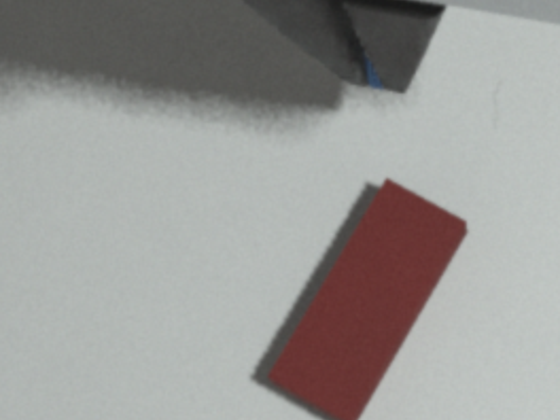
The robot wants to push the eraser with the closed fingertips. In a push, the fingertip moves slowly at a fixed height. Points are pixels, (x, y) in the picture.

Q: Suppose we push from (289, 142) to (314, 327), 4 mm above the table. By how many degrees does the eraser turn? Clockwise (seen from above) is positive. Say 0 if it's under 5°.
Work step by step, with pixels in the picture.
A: In the picture, it goes mostly down.
The center of mass is at (369, 303).
The push's line passes left of the center of mass.
Pushing down, left of the center of mass, turns it counterclockwise.
Answer: -19
